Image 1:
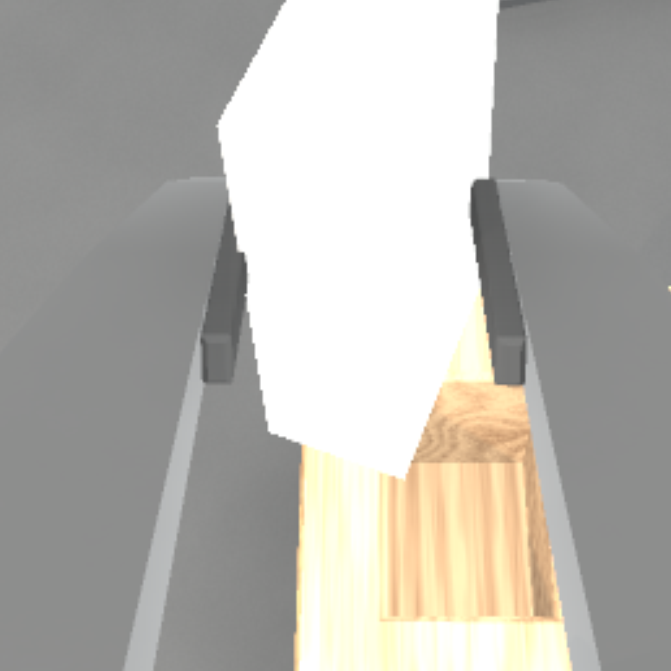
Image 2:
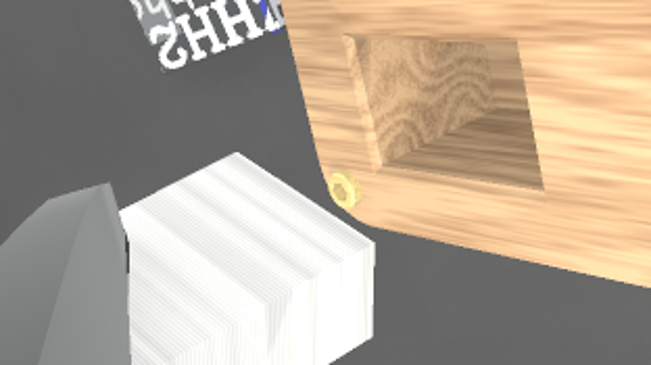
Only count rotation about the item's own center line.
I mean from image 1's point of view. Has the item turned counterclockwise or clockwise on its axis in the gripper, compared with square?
Clockwise
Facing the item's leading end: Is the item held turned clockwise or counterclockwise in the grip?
Counterclockwise
